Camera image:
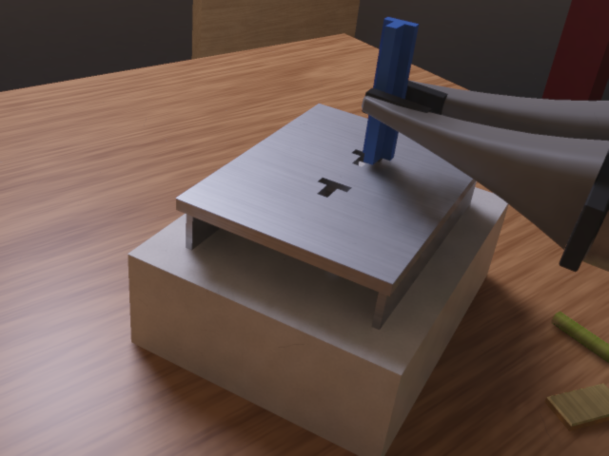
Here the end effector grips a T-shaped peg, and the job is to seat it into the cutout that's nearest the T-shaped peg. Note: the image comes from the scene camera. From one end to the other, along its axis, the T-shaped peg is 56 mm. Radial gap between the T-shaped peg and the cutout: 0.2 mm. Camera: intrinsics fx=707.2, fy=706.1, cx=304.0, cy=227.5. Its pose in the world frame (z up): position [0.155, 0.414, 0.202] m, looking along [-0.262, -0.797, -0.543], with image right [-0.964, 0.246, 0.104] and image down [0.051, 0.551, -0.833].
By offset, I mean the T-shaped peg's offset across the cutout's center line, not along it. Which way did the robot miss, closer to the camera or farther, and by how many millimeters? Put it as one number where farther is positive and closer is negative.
-1.8 mm

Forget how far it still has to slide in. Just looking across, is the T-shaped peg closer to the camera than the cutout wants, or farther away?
closer

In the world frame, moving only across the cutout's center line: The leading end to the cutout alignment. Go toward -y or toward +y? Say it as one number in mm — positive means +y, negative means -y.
-3.4

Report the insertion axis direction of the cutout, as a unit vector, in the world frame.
[0.00, 0.00, -1.00]

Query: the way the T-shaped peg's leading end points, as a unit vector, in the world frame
[0.01, 0.03, -1.00]

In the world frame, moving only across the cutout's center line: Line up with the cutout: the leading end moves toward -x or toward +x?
+x
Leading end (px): x=374, y=158
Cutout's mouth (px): x=363, y=159
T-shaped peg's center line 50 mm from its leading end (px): x=394, y=40
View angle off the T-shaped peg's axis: 65°
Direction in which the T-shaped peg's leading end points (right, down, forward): [-0.10, 0.85, 0.52]
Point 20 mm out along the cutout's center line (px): x=370, y=115
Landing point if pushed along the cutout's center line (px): x=373, y=162
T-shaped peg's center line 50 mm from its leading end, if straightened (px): x=395, y=41
